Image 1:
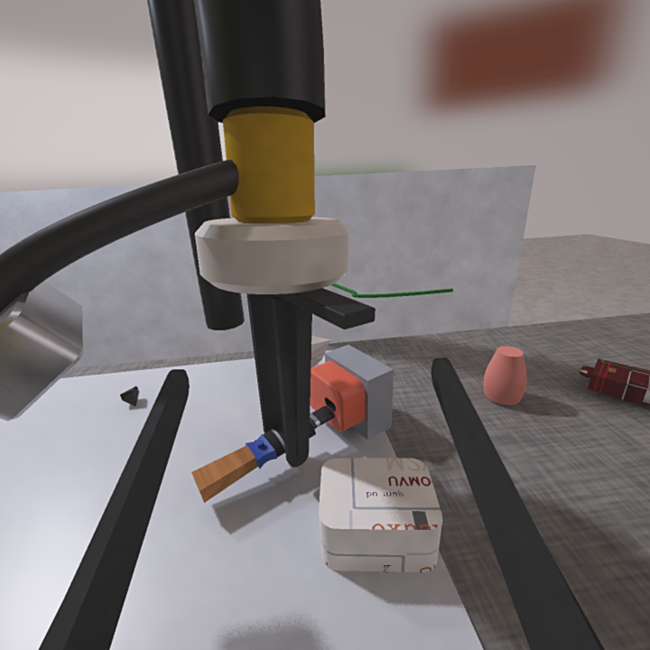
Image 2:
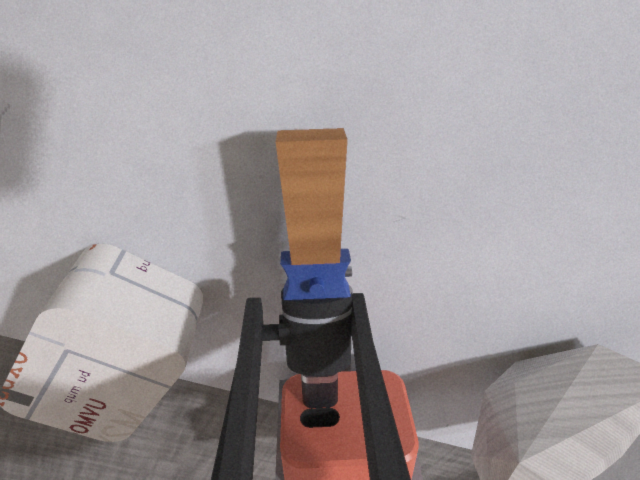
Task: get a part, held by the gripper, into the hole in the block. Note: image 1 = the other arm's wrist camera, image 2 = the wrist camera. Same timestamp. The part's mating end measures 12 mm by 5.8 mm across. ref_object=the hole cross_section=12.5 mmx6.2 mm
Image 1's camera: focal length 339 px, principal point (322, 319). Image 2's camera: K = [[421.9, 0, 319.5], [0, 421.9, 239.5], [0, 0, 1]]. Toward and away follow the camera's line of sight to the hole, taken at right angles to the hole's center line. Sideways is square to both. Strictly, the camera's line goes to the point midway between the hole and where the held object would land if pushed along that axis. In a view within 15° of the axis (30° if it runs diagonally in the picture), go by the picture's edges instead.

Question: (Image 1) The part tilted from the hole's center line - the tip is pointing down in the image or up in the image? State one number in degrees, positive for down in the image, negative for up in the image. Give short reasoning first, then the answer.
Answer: Tip at (329, 411)
50 mm back along its center line: (264, 448)
If it were straight, that would be at (263, 443)
The difference has a component of 5.8 px down in the image
At about 1.69 px/mm, that's 5.8 / 1.69 = 3.4 mm
Its tail end leans asin(3.4 / 50) = 4° that way, so its tip points up in the image
Final answer: -4
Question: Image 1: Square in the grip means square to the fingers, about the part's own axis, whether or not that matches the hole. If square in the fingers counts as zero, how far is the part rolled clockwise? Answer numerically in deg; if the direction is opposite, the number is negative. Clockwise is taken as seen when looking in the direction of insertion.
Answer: 0
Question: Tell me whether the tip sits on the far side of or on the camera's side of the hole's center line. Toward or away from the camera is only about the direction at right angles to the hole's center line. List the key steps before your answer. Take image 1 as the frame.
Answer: Image 1: tip at (329, 411), hole at (330, 404)
Image 2: tip at (320, 401), hole at (319, 417)
Let g be the gap along the axis, d the offset away from image 1's camera, and s the offset downward in image 1
s ≈ 4.0 mm
In image 1 it looks 2.3 mm out along the axis: 0.89 g + 0.45 d = 2.3
In image 2 it looks 0.4 mm across the axis (right is positive): 0.73 d - 0.68 s = 0.4
Solving: g = 0.4 mm, d = 4.3 mm
Final answer: far side
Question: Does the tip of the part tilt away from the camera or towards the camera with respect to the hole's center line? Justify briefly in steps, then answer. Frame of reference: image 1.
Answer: If it were straight, the part would be seen about 64° from end-on
It's seen about 67° from end-on
Its tail end leans 67 - 64 = 3° away from the camera, so its tip points towards the camera
Final answer: towards
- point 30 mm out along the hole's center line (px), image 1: (291, 422)
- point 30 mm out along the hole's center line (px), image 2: (317, 357)
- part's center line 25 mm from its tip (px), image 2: (318, 346)
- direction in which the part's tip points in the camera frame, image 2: [0.02, 0.87, 0.50]
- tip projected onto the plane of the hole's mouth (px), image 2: (320, 401)
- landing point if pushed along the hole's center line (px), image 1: (330, 411)
